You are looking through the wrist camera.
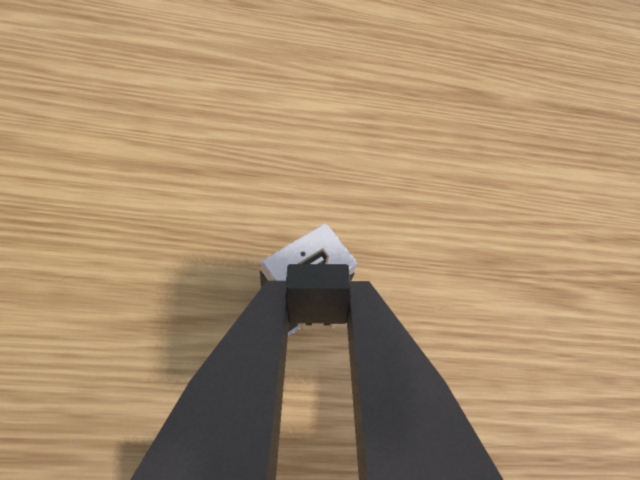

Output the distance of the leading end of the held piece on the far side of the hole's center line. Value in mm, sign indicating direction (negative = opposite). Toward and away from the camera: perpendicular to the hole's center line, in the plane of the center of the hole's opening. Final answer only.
-21.2
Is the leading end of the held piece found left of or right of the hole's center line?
Right
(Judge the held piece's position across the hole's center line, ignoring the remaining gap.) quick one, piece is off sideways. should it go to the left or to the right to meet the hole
to the left
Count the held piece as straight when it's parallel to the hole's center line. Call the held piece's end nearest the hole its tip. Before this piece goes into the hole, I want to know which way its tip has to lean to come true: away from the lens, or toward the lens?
Away from the lens
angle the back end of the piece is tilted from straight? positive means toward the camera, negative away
-8°
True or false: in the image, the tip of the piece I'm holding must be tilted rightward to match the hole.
False
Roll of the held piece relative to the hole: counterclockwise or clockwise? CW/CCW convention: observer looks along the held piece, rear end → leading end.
Clockwise
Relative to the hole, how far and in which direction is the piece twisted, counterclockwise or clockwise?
It's twisted 36° clockwise.
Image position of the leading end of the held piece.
(317, 323)
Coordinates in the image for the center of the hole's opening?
(310, 264)
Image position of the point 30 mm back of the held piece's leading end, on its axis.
(318, 280)
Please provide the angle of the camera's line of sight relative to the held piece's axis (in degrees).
24°
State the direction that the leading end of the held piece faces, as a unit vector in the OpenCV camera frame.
[-0.01, 0.58, 0.81]
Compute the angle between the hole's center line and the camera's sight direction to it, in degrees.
23°
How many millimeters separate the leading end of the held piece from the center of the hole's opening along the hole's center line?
1.1 mm
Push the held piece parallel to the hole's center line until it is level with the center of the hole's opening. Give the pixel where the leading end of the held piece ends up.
(317, 324)
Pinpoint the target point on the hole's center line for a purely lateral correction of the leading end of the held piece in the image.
(311, 263)
